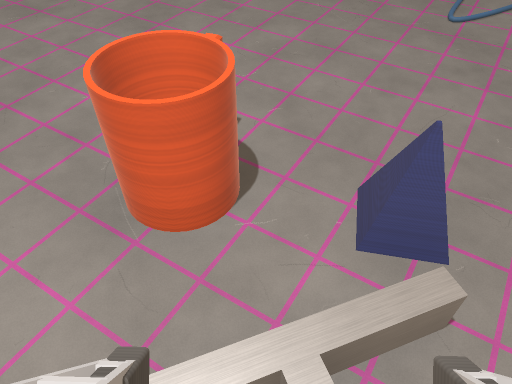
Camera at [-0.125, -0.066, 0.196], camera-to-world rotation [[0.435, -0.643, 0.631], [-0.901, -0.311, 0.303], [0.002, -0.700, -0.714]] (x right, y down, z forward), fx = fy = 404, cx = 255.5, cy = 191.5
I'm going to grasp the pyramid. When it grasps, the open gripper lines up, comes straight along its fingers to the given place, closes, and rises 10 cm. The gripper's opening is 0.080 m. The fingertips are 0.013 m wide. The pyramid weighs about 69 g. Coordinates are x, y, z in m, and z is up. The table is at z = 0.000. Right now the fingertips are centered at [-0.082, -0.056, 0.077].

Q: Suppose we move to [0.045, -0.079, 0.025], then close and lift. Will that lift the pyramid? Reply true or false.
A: false
